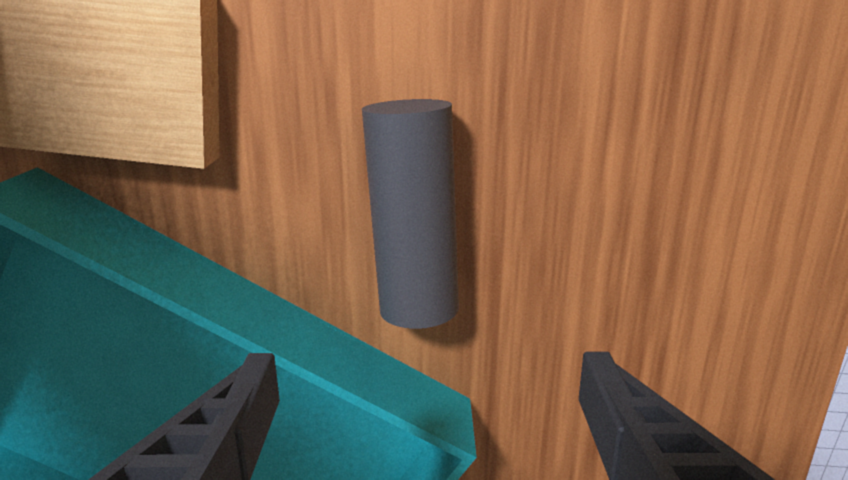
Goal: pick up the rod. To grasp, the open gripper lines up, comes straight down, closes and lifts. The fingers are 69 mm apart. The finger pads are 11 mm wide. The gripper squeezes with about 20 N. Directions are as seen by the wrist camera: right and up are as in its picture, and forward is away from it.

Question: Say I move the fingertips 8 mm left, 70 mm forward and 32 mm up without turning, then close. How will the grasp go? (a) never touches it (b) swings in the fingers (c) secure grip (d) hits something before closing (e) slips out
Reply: a

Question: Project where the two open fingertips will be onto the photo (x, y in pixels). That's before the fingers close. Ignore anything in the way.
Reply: (305, 237) and (504, 236)

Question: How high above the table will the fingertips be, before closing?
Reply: 34 mm

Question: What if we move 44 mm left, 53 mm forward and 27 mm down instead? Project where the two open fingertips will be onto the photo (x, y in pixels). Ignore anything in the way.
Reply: (178, 424) and (395, 423)

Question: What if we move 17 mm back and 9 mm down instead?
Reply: (256, 440) and (602, 439)

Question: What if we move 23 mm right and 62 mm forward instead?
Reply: (393, 334) and (600, 333)

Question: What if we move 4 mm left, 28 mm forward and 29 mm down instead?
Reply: (286, 458) and (537, 457)
